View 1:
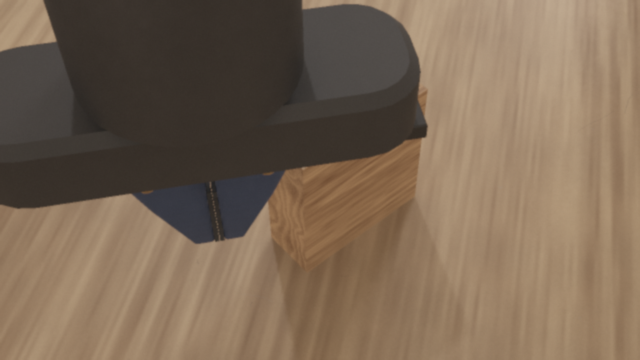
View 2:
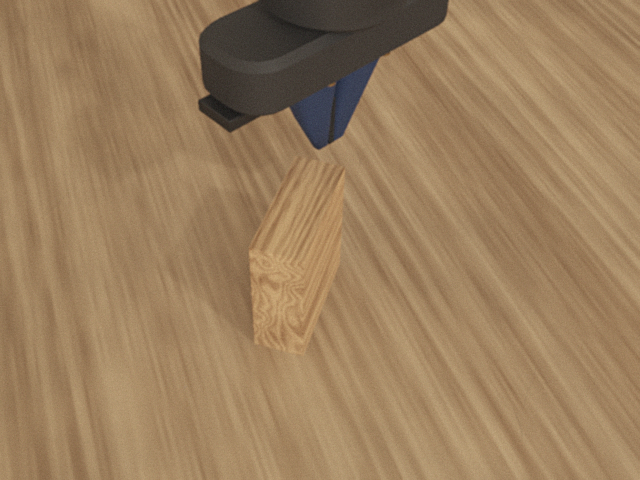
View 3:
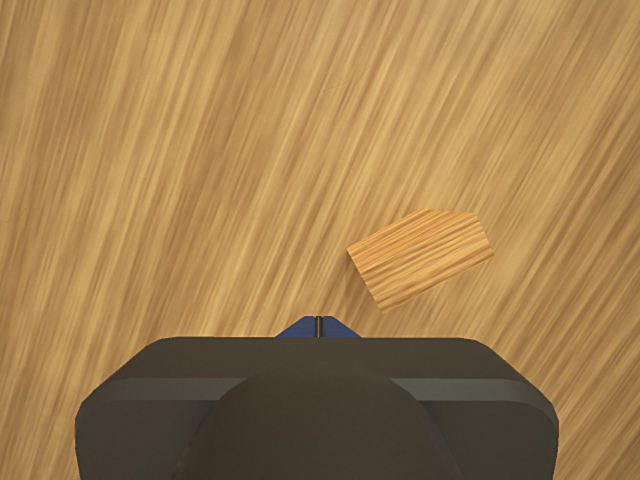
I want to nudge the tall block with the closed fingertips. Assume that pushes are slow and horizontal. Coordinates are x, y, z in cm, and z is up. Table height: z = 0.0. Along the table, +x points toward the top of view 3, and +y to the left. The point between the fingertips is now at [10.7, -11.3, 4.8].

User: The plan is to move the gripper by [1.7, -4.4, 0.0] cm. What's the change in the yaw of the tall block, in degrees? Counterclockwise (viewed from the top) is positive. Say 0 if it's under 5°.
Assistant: 26
